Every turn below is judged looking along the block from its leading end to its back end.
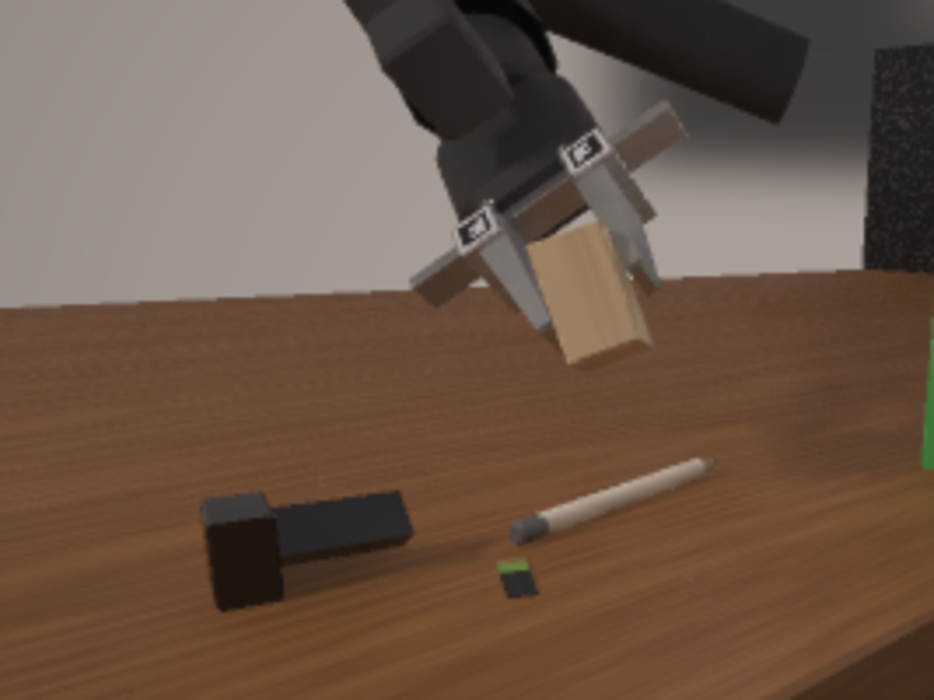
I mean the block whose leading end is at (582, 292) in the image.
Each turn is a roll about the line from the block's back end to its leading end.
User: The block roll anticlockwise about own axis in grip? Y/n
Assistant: No

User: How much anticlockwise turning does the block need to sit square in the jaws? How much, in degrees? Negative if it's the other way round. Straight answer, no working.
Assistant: 14
